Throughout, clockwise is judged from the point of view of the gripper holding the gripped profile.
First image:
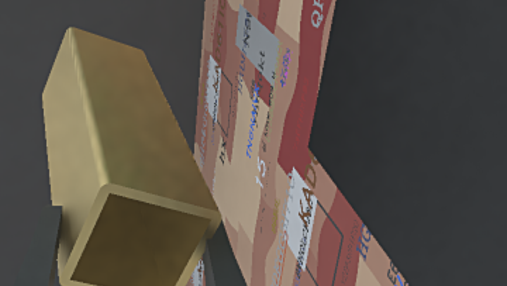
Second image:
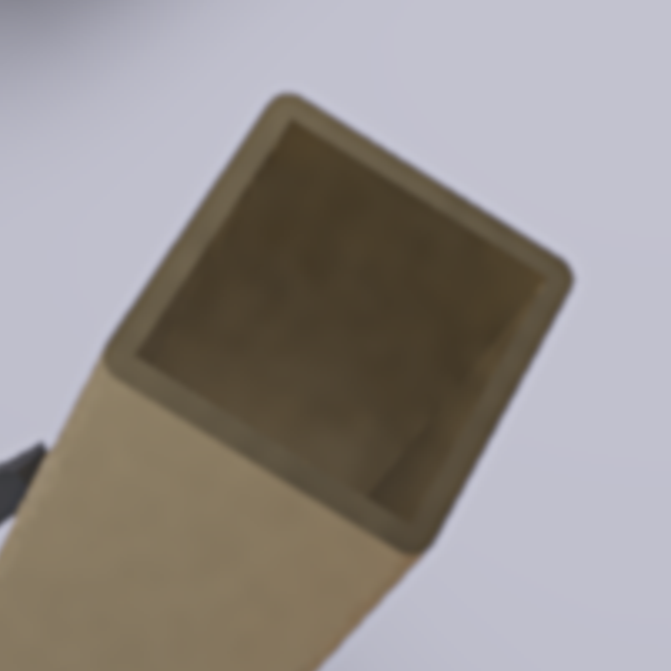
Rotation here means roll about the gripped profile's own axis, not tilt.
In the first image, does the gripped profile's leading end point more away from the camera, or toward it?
away
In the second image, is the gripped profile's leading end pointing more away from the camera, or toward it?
toward
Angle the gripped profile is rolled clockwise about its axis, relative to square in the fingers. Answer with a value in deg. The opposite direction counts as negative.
20
